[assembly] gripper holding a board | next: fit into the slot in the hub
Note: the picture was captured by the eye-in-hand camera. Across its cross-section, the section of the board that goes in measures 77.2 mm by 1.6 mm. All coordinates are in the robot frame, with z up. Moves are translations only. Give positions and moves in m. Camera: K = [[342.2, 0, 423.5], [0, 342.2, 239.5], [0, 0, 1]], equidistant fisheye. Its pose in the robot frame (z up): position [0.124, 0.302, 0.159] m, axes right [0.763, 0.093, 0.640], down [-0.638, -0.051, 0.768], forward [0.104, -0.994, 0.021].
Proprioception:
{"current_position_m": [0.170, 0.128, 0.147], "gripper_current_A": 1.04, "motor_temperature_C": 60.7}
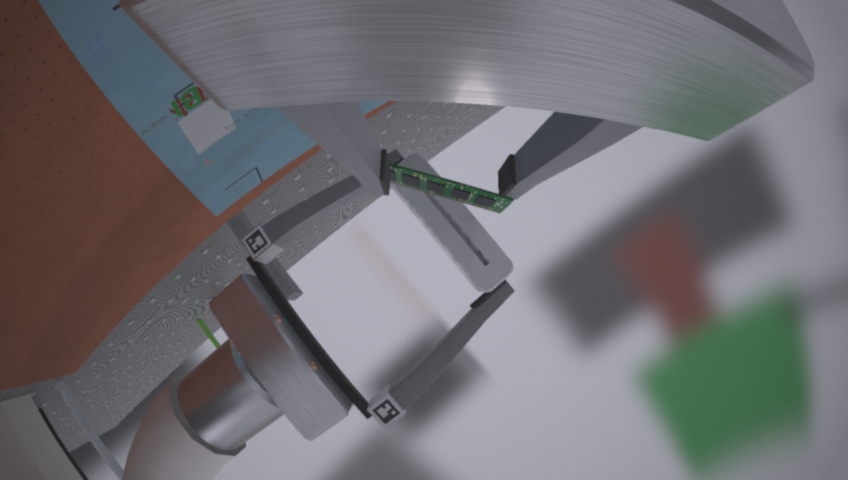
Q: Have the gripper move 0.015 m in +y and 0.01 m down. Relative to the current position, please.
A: [0.000, 0.015, -0.010]
